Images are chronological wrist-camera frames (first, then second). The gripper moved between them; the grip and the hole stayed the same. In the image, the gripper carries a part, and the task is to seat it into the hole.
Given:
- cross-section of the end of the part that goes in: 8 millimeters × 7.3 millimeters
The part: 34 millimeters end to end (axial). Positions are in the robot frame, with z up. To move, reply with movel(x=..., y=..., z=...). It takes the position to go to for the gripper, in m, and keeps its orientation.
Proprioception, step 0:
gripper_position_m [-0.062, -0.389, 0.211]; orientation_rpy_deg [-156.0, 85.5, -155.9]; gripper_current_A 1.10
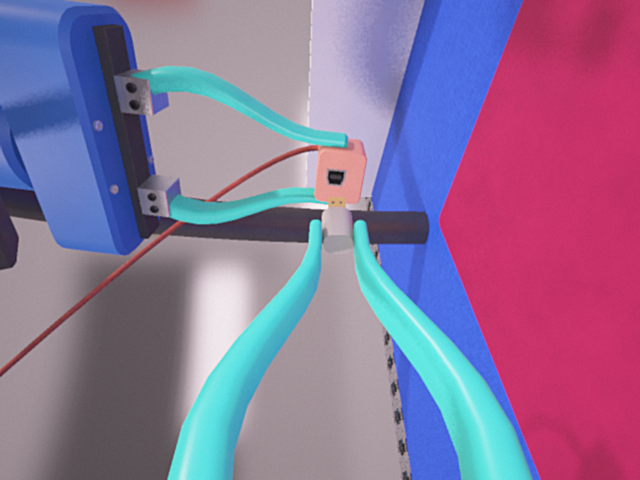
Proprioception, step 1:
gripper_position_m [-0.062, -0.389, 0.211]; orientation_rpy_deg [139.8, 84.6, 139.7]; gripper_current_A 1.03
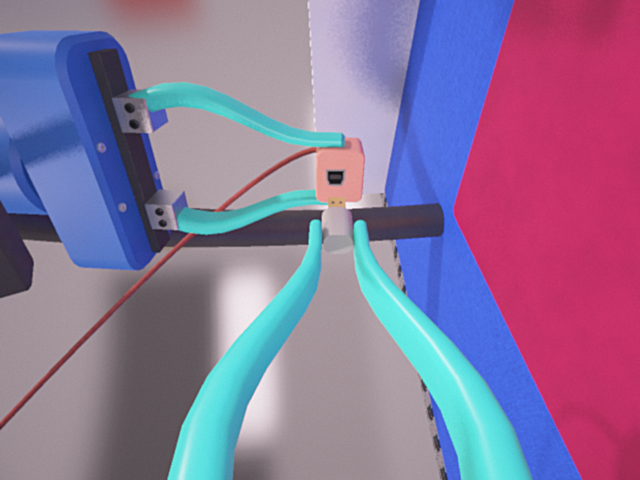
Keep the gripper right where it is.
movel(x=-0.062, y=-0.389, z=0.211)
